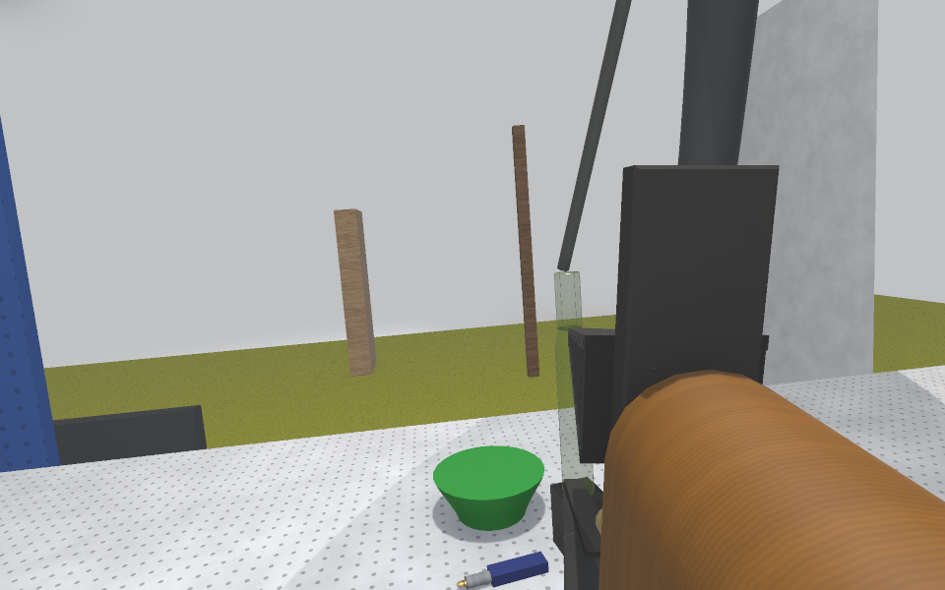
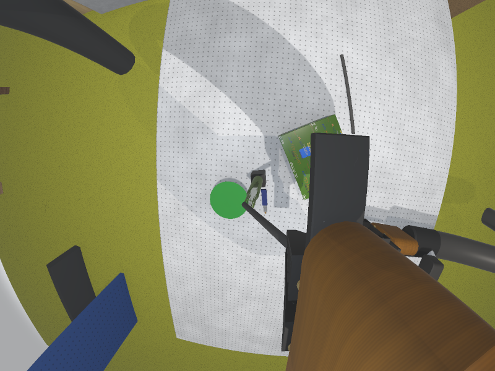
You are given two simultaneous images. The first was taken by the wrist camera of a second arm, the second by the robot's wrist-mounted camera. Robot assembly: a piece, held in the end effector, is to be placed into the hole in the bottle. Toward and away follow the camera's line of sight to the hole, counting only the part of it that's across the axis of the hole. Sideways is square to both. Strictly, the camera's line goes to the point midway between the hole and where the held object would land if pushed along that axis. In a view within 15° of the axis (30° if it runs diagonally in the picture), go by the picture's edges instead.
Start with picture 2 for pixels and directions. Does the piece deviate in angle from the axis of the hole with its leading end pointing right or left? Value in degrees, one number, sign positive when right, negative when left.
-16.0
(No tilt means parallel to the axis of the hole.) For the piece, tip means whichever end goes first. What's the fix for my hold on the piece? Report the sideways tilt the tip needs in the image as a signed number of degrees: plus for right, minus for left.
16.0°
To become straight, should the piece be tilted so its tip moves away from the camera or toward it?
It should be tilted so its tip moves toward the camera.
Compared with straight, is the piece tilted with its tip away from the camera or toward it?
It's tilted with its tip away from the camera.
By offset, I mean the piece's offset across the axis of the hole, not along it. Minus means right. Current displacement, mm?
5.4 mm
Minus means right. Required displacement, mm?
-5.4 mm
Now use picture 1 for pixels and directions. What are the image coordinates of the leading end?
(563, 268)
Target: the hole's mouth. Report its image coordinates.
(566, 272)
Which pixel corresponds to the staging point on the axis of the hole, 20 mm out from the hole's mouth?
(564, 235)
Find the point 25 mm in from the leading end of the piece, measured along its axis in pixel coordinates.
(572, 226)
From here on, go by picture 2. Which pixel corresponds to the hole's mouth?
(249, 204)
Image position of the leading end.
(244, 204)
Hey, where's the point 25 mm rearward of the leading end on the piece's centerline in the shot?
(249, 208)
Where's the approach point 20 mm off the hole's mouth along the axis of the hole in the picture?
(246, 210)
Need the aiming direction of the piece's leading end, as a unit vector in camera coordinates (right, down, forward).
[-0.22, -0.11, 0.97]
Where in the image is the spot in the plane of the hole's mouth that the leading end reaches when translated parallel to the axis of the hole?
(244, 204)
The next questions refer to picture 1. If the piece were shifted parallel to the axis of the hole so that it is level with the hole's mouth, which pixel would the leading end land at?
(563, 271)
